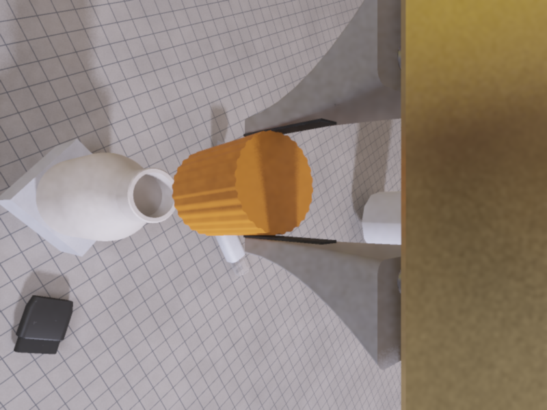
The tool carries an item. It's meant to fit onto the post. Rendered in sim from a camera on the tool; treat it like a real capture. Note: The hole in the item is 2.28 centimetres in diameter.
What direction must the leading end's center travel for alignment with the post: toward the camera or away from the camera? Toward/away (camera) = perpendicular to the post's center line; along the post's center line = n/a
away
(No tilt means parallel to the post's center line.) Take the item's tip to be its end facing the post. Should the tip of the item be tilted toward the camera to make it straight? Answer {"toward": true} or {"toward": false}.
{"toward": true}
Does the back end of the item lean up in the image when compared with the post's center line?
yes
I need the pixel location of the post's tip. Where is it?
(154, 195)
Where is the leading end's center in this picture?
(210, 193)
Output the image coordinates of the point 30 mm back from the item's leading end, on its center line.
(273, 183)
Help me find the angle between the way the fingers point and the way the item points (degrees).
4 deg
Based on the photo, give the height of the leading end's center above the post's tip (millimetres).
40 mm
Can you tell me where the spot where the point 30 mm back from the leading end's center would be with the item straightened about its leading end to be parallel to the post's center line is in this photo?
(278, 190)
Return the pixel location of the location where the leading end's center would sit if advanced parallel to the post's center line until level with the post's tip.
(149, 195)
